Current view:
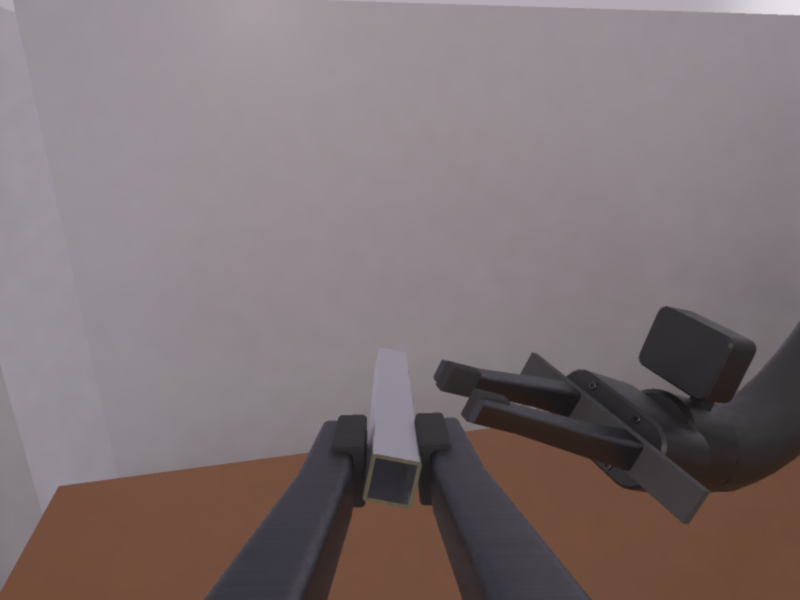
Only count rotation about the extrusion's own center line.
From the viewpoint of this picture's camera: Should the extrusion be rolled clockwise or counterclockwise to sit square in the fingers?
counterclockwise
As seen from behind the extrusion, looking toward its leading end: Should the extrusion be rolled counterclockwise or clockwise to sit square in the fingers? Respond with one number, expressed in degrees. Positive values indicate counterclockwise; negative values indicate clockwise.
13
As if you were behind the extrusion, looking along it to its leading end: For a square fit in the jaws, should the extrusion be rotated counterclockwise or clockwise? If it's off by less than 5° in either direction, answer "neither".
counterclockwise
